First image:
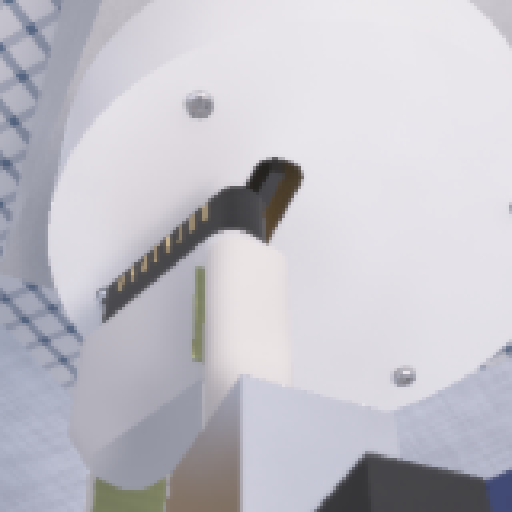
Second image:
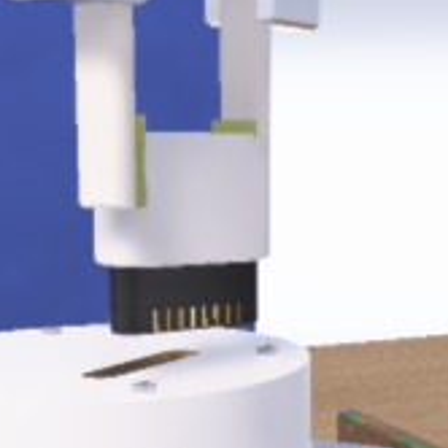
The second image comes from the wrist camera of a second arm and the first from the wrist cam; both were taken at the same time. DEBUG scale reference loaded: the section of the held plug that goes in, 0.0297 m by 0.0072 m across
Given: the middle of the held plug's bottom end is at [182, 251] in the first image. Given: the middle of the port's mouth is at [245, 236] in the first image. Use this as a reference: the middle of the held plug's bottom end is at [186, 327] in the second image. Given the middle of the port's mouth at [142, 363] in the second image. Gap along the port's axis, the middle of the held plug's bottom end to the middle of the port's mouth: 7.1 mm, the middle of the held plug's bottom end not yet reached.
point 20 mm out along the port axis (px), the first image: [250, 330]
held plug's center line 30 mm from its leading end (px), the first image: [173, 414]
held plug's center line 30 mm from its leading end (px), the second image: [184, 153]
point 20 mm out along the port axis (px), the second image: [137, 252]
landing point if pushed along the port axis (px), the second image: [188, 367]
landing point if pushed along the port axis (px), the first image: [182, 220]

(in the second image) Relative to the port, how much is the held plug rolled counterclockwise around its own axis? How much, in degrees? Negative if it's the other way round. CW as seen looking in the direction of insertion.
-19.9

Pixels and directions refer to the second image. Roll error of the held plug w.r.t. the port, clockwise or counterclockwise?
clockwise

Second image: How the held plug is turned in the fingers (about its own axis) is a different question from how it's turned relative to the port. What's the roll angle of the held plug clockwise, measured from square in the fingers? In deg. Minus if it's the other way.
+19.0

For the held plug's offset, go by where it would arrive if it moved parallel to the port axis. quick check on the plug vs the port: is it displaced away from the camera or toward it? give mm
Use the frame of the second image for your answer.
toward the camera, 5.4 mm

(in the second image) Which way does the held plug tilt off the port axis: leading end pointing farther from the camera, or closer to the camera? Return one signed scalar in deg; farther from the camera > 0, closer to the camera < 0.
-1.3

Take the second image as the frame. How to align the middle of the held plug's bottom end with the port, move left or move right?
left

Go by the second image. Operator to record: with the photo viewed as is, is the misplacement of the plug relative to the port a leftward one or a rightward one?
Rightward
